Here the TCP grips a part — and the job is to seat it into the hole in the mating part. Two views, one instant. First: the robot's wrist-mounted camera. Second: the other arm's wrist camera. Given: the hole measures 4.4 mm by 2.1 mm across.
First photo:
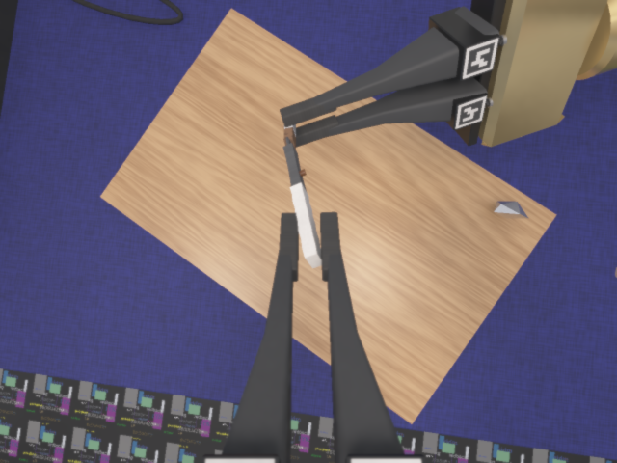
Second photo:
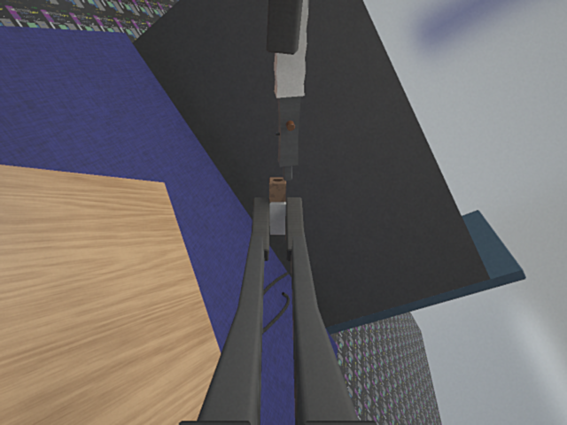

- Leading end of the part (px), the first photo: [287, 139]
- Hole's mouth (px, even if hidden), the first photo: [289, 145]
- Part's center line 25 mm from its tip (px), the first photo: [295, 172]
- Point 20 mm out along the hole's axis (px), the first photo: [289, 172]
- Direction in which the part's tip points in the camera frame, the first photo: [-0.16, -0.77, 0.62]
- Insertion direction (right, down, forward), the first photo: [-0.01, -0.80, 0.60]
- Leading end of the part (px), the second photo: [287, 179]
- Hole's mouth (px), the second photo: [277, 179]
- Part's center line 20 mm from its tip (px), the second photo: [288, 138]
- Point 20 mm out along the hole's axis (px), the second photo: [277, 135]
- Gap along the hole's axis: 0.3 mm
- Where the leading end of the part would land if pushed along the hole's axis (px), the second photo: [287, 180]
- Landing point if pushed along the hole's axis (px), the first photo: [287, 138]
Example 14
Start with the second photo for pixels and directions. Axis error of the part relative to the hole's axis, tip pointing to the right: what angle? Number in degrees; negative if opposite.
0
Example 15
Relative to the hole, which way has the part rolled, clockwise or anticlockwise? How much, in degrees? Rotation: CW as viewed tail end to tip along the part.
Unclear from this view: somewhere between 12° clockwise and 20° anticlockwise. I'd look again from closer, or from another side.
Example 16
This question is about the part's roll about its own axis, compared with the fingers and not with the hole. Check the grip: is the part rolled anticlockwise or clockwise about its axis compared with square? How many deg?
Unclear from this view: probably between 7° clockwise and 25° anticlockwise. A closer look or another angle would help.
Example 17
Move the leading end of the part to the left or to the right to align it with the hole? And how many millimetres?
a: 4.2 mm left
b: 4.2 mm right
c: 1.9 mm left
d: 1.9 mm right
a
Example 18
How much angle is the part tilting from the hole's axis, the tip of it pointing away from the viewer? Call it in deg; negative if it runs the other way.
9
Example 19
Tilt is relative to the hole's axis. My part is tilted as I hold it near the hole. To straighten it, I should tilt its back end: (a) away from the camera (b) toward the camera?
a
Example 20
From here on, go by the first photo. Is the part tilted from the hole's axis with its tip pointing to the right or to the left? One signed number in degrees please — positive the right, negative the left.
-8
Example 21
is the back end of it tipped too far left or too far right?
right
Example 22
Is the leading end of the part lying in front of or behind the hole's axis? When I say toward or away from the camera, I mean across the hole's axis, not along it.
In front
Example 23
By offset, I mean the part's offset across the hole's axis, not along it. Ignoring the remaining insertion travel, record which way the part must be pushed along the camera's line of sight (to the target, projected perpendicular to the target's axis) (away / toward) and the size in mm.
Away, 4.1 mm
